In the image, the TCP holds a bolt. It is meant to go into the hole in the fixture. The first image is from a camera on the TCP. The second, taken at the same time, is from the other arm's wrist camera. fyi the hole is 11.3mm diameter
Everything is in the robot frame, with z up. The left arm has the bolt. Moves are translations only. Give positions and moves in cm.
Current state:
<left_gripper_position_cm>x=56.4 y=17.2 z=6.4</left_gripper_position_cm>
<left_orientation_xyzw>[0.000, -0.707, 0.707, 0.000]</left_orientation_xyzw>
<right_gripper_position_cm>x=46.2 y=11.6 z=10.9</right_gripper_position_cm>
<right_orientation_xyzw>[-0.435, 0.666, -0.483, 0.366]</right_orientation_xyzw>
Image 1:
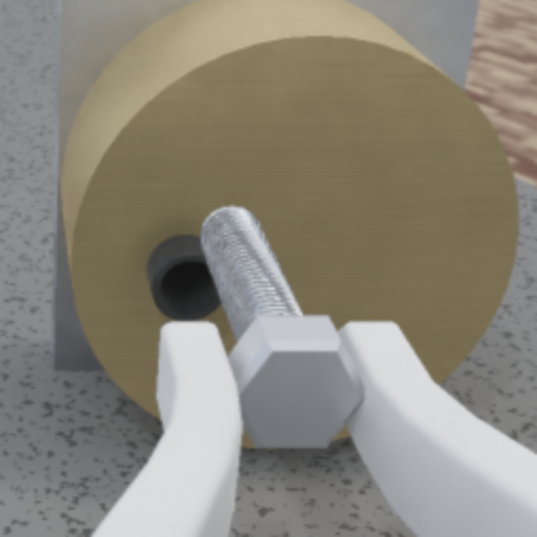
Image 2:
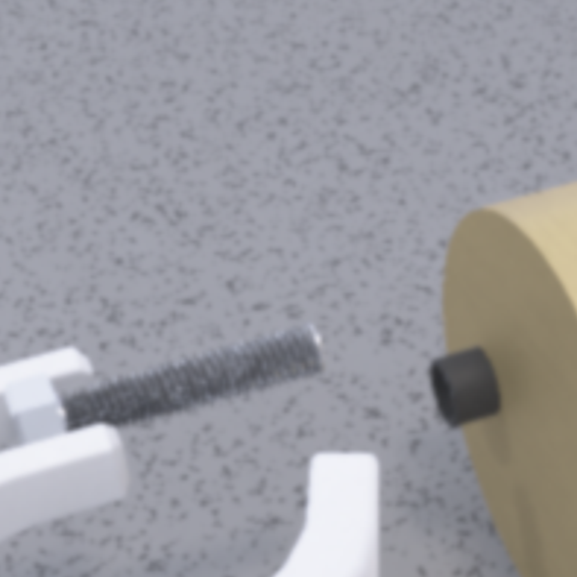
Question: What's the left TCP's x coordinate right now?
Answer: 56.4
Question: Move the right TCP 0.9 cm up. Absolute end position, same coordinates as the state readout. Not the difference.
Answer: x=46.2 y=11.6 z=11.8
